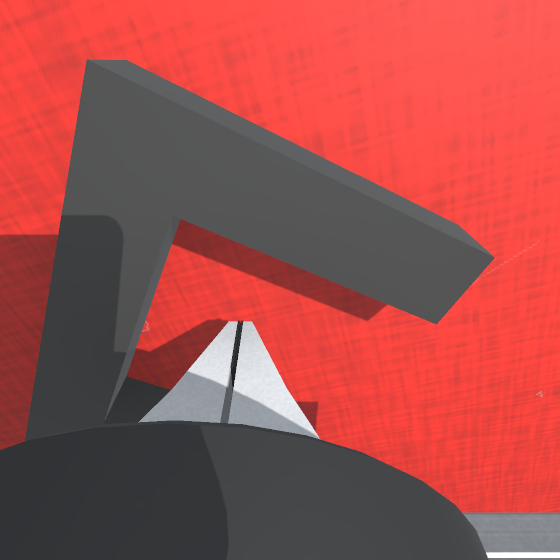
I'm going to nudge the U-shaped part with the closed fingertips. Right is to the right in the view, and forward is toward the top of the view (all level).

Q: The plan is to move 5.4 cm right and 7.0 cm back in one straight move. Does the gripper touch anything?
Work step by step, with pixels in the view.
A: Path of the gripper's tip: (242, 343) to (392, 482)
Height above the table: 1.2 cm to 1.2 cm
Nothing is in the way.
Answer: No

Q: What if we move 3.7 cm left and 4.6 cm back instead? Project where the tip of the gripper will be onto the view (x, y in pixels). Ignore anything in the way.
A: (143, 444)

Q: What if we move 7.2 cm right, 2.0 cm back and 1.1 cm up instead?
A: (494, 422)

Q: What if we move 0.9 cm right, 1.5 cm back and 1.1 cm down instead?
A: (275, 355)
